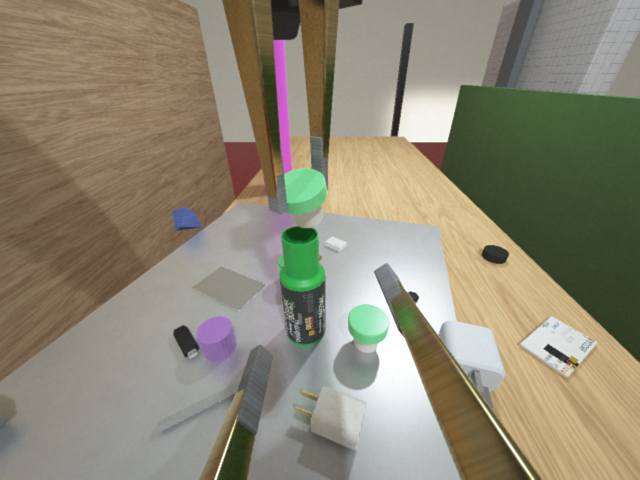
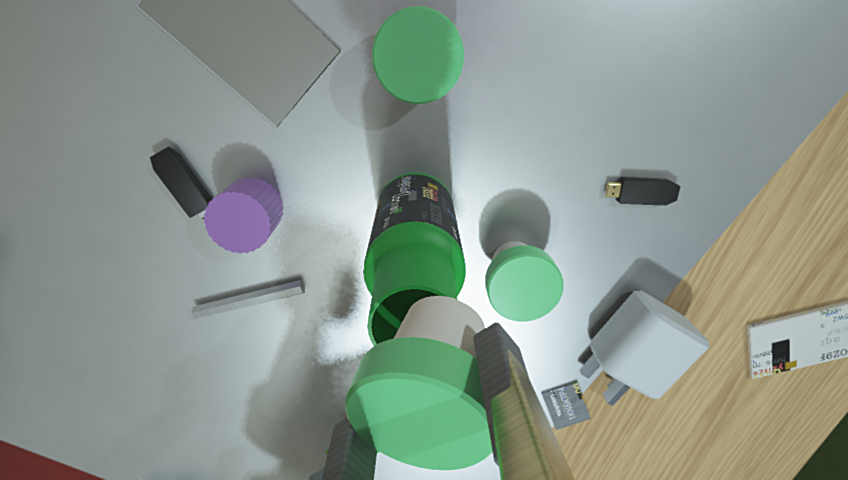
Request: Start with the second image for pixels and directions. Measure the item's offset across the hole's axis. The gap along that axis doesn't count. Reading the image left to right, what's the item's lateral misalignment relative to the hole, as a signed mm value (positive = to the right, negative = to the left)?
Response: +10 mm
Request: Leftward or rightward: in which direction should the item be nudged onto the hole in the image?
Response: Leftward
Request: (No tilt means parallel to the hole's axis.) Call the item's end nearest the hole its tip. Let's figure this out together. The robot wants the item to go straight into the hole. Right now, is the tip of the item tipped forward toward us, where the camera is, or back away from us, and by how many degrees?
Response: Forward toward us, 14.1 degrees.
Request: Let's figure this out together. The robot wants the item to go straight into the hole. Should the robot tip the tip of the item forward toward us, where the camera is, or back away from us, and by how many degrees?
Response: Back away from us, 14.1 degrees.
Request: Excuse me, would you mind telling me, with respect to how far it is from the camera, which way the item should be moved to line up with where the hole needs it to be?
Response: Farther from the camera
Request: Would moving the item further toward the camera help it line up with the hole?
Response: No
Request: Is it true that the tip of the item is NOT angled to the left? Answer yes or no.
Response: yes
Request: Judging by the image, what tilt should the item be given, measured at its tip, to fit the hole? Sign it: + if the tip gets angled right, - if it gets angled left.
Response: -14.5°
